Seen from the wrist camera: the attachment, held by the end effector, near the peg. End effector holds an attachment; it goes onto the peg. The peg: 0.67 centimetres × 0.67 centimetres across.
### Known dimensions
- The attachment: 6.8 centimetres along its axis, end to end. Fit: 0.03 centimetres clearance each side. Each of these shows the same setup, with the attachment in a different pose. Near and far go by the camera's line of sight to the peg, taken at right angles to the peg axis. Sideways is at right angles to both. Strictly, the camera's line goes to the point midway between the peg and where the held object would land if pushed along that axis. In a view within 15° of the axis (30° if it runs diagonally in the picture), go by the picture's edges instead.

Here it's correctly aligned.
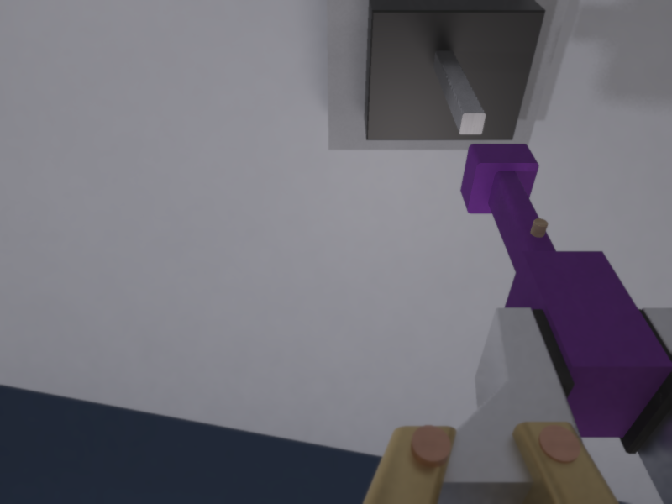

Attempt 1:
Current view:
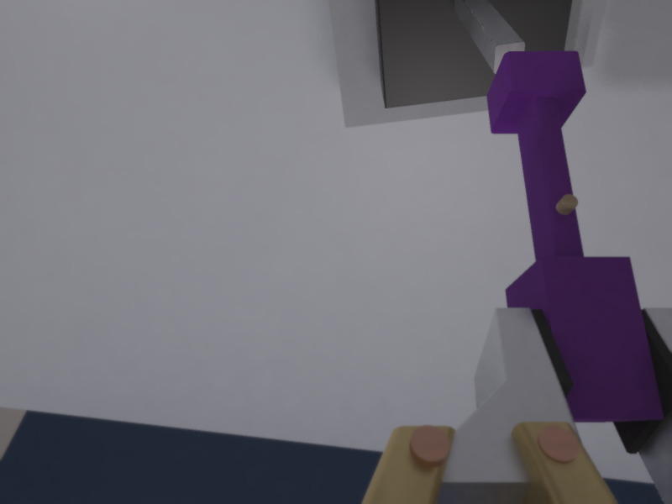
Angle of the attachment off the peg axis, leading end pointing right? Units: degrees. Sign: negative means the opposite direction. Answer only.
0.3
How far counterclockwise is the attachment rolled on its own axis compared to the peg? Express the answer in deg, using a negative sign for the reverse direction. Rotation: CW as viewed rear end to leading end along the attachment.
-6.5
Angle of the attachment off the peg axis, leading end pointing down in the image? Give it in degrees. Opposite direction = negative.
-29.1
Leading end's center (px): [529, 75]
